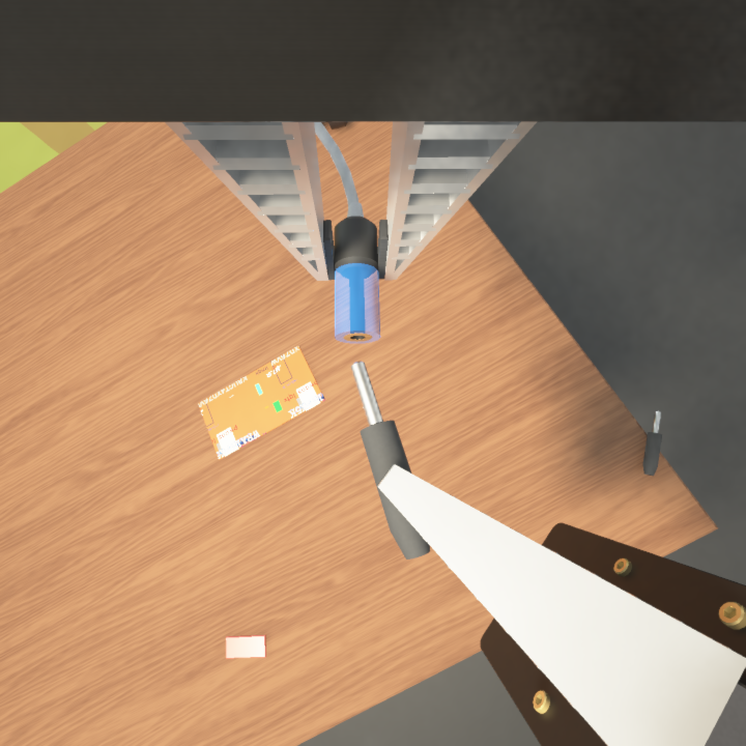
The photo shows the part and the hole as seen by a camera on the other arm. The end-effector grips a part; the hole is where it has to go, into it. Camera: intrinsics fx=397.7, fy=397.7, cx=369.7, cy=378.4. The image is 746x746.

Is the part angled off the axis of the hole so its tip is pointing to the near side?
no

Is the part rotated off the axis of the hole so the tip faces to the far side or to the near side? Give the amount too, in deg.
6 degrees to the far side

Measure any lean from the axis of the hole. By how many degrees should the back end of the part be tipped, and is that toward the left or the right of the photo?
16°, toward the left.

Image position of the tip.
(357, 363)

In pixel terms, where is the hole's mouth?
(357, 337)

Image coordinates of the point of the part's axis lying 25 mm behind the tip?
(385, 452)

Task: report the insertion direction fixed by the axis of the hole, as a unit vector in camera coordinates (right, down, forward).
[-0.03, -0.98, 0.18]

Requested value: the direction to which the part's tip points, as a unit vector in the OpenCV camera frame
[-0.30, -0.92, 0.26]

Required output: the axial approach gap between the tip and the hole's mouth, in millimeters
8

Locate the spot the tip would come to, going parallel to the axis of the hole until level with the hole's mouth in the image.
(356, 335)
